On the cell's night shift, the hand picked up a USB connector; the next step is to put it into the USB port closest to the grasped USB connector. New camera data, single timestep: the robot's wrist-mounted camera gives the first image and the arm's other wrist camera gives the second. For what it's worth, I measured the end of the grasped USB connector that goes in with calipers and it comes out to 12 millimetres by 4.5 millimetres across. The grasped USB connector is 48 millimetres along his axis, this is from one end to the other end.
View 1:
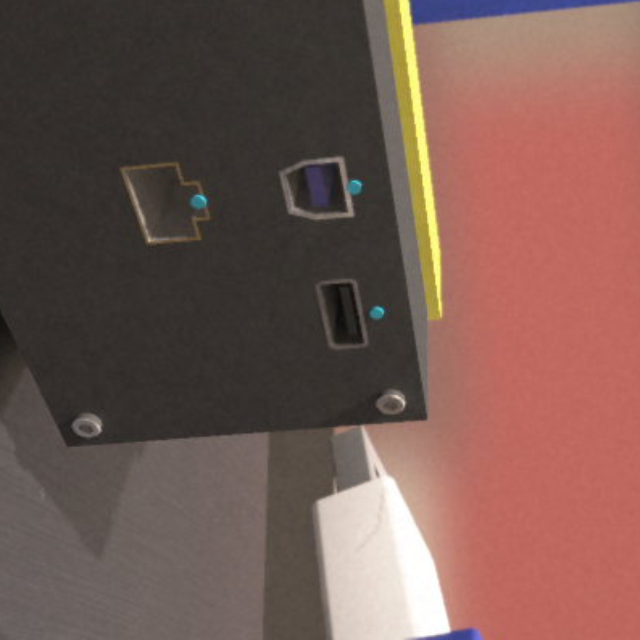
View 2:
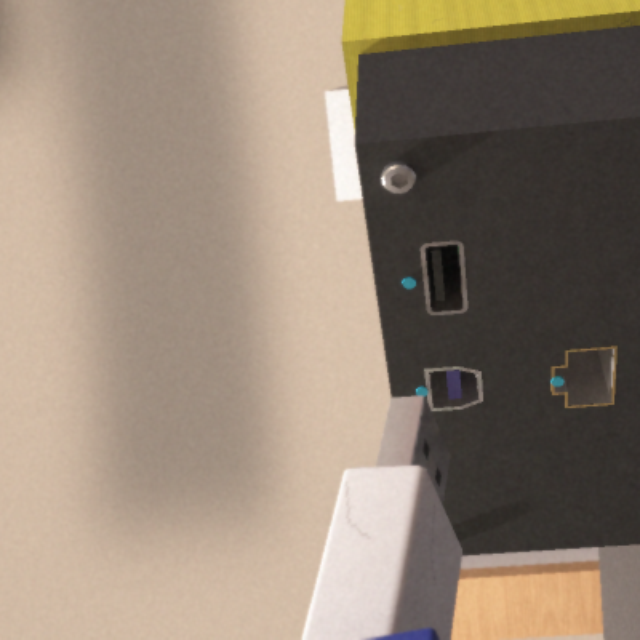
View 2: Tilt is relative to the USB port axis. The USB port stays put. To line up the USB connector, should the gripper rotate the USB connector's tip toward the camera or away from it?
Rotate the tip 4° away from the camera.
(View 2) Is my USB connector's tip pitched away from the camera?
No.
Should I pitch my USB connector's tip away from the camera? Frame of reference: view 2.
Yes.
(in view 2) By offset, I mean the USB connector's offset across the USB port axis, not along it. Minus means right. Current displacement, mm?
4.4 mm
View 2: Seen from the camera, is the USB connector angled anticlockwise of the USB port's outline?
Yes
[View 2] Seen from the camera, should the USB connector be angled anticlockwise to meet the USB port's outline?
No
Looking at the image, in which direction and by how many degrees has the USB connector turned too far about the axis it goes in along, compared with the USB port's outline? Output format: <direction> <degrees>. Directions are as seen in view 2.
counterclockwise 11
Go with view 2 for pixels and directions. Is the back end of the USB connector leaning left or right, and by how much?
Left, 11°
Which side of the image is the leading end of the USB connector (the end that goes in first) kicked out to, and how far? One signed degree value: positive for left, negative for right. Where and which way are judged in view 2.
-11°
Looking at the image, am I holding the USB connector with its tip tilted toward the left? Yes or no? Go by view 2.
No
